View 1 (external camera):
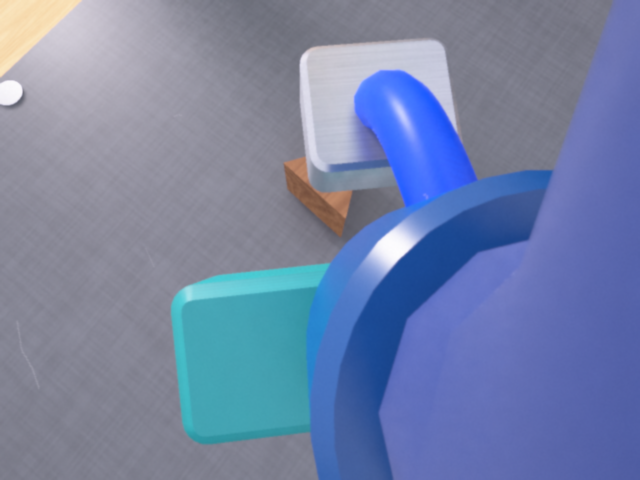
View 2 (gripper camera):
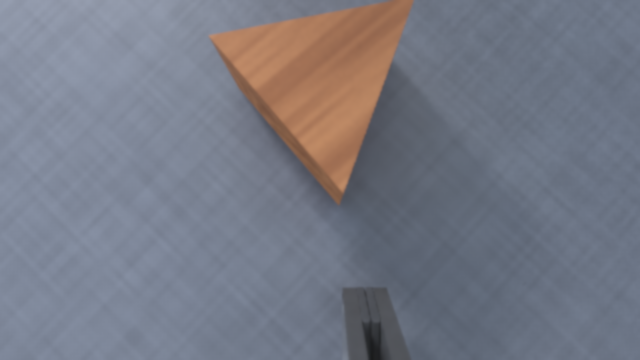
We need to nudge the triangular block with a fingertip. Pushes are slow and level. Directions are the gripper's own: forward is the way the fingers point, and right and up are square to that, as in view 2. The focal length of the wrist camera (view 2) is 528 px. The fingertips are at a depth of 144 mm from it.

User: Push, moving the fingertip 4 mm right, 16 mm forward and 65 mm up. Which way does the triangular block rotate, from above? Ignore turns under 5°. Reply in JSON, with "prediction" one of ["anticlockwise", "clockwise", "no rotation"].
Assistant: {"prediction": "anticlockwise"}

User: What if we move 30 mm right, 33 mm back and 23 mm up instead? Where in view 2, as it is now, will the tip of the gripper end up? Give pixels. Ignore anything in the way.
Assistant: (524, 273)
